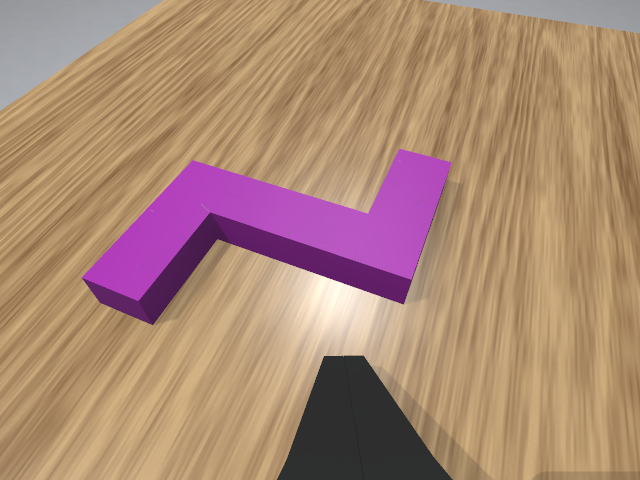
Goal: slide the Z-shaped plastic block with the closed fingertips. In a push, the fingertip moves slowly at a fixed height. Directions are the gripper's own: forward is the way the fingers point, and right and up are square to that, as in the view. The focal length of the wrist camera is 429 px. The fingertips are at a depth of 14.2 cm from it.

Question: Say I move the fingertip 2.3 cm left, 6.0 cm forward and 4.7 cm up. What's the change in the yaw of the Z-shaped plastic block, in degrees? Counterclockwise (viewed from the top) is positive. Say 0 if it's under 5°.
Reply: 21
